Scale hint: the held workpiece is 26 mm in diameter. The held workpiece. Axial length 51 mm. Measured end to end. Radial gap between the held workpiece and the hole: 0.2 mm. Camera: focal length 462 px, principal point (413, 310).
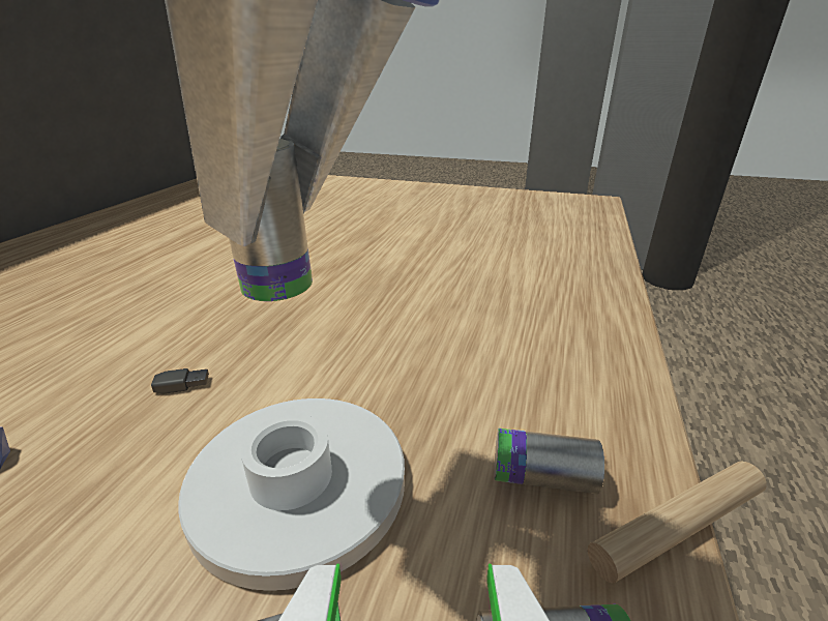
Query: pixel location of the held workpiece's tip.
(277, 285)

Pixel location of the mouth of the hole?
(285, 443)

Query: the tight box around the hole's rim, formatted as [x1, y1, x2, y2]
[255, 423, 313, 465]

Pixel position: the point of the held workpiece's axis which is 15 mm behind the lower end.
(270, 247)

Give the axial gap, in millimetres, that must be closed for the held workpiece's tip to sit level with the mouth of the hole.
83.2 mm

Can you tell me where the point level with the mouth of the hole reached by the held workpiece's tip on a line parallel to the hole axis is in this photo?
(303, 447)

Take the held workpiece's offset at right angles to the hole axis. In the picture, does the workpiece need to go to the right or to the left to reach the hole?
It needs to go to the left.

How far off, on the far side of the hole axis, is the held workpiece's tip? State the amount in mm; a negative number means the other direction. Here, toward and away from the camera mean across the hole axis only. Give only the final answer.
-5.9
